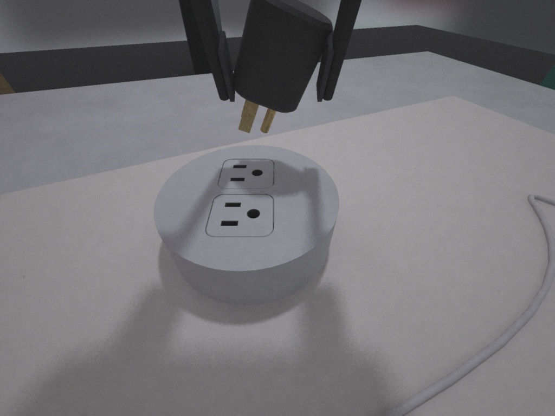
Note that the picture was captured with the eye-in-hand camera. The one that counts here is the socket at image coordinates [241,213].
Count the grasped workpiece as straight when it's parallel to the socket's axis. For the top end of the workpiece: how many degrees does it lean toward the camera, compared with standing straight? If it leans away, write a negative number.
+8°
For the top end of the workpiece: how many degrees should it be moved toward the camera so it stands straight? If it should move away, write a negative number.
-8°
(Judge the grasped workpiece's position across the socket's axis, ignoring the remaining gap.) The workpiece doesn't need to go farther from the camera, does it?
No, it doesn't.
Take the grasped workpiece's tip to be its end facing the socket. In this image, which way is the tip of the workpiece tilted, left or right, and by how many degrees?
Left, 20 degrees
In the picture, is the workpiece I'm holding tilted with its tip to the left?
Yes
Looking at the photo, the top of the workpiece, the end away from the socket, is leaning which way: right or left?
right
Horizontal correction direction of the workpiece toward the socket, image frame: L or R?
L
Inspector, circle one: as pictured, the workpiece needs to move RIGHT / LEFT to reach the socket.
Left
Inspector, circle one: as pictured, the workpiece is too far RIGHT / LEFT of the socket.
Right
